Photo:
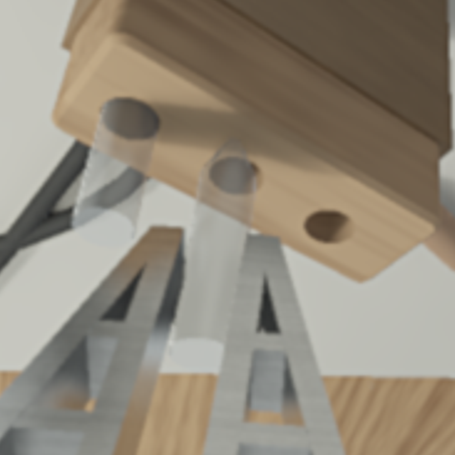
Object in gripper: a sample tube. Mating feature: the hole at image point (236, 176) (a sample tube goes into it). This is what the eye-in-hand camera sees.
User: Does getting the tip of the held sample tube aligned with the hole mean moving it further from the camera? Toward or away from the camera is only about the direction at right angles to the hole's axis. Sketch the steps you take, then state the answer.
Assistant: Tip at x=233, y=143, hole at x=236, y=176
Gap along the axis ≈ 0.2 mm
Pushed straight in, it lands at x=234, y=142
Its miss has a component of 33.3 px nearer to the camera
Scale that way ≈ 4.27 px/mm
Offset = 33.3 / 4.27 = 7.8 mm
Final answer: yes
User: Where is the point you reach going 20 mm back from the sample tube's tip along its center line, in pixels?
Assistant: x=219, y=238
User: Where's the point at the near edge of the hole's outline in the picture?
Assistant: x=239, y=157
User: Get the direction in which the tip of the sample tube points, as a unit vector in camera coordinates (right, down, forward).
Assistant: [0.01, -0.83, 0.56]
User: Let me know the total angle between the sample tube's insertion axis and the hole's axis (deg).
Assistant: 0°
